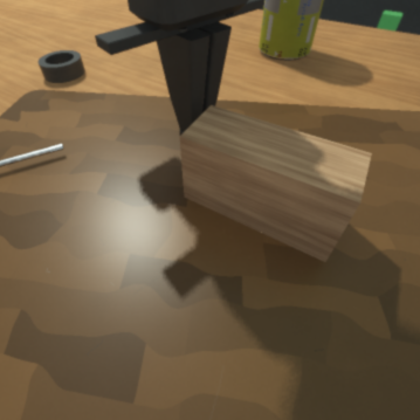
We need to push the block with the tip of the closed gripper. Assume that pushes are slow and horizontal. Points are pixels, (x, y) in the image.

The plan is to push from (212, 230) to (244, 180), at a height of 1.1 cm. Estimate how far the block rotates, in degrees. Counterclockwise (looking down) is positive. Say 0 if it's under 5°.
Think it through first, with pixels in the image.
In the image, it goes mostly up.
The center of mass is at (264, 178). Projected to the push's height, it's at (261, 194).
The push's line passes left of the center of mass.
Pushing up, left of the center of mass, turns it clockwise.
Answer: -34
